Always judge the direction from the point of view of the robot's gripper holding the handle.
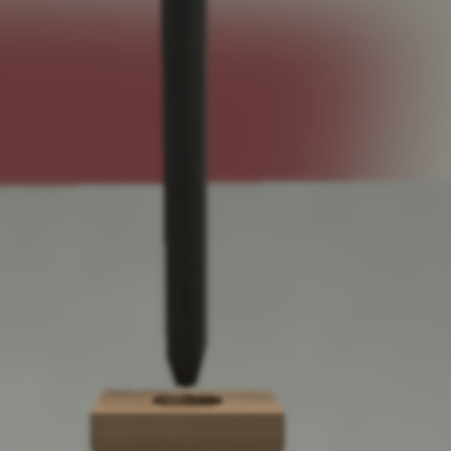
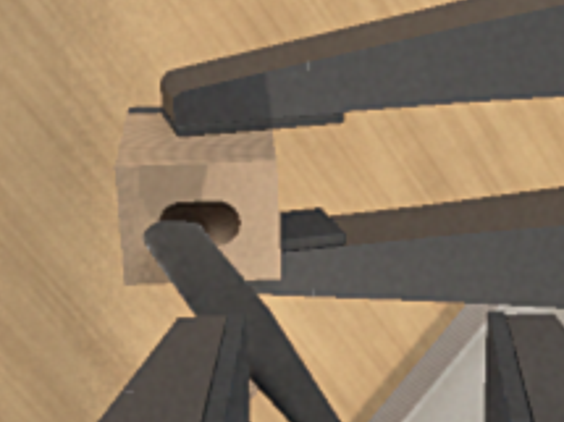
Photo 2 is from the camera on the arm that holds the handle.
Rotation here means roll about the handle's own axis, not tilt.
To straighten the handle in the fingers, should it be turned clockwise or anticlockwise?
Anticlockwise

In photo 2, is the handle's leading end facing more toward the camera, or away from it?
Away
